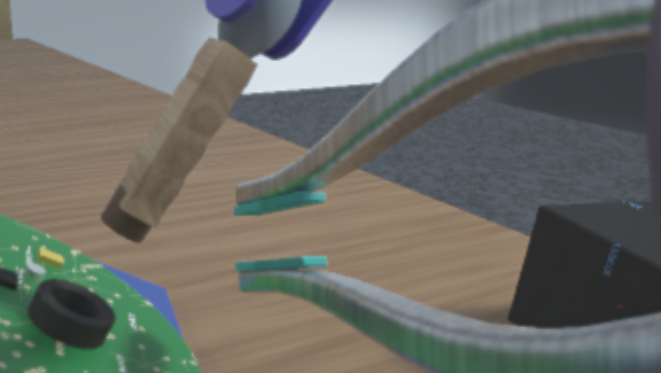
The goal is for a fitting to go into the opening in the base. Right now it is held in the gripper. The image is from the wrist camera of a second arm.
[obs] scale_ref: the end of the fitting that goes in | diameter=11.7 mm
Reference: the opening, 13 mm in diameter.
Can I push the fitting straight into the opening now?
No. Tilt the fitting's back end 5 deg to the left and 4 deg toward the viewer, pivoting on its tip. Move the fitting 1.5 mm to the left and 1.3 mm toward the viewer. Then push it straight in.
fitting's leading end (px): (121, 229)
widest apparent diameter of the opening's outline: 52 px
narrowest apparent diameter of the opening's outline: 21 px
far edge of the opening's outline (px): (82, 292)
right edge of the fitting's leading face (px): (140, 242)
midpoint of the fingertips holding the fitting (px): (241, 37)
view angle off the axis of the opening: 66 deg

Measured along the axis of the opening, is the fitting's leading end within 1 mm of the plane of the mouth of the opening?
no
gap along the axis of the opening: 21.1 mm
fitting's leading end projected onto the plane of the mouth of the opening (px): (84, 302)
